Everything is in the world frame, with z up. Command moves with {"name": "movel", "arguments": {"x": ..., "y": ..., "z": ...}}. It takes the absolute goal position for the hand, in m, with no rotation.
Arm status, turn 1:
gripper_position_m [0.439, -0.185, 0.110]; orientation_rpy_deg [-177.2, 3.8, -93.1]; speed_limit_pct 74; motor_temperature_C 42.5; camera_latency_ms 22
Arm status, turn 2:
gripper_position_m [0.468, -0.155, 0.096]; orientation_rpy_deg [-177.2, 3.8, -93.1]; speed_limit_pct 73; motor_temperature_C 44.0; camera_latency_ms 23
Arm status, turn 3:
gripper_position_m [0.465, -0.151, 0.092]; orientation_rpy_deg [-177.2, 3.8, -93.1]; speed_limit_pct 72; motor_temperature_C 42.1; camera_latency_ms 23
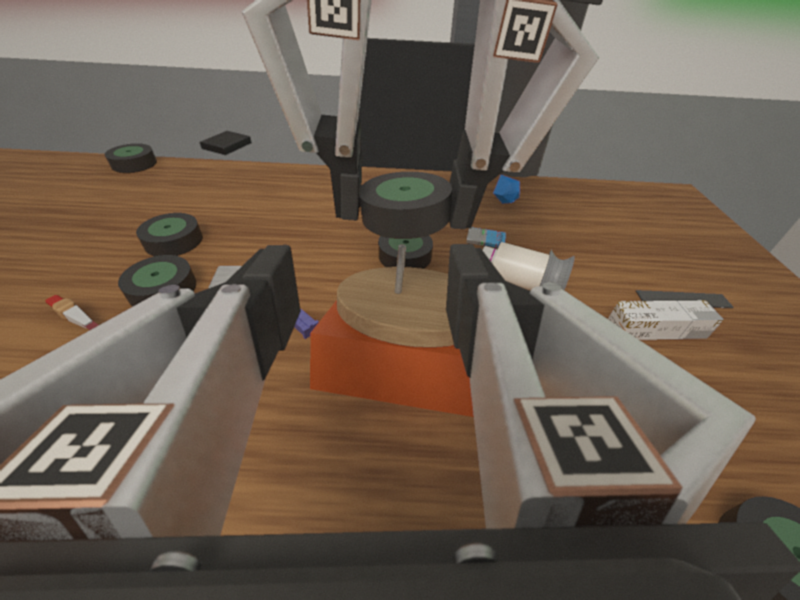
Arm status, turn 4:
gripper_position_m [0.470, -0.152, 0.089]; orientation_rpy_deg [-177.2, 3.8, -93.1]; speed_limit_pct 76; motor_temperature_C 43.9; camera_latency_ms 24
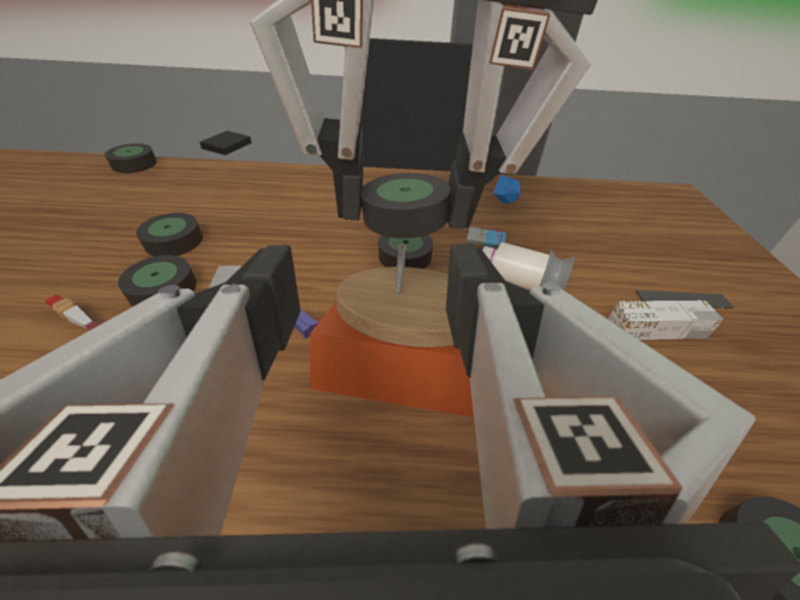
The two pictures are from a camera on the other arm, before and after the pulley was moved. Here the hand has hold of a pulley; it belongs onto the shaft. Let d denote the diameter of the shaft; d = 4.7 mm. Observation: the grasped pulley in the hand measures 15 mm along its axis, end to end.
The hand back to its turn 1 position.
{"name": "movel", "arguments": {"x": 0.439, "y": -0.185, "z": 0.110}}
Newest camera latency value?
24 ms
